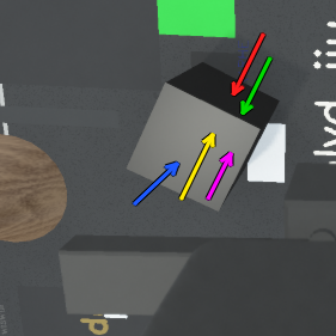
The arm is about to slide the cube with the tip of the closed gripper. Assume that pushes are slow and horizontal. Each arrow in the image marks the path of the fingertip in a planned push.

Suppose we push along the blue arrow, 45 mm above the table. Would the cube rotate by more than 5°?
No
